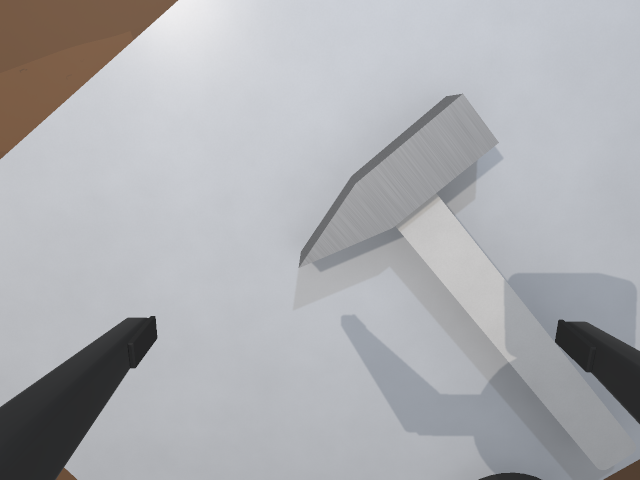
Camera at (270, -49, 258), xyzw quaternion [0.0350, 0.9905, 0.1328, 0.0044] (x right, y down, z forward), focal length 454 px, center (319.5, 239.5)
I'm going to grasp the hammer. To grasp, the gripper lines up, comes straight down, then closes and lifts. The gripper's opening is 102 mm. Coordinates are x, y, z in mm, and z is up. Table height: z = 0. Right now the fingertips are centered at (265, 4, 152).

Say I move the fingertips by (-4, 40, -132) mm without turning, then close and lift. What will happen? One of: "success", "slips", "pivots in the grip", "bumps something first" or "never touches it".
bumps something first
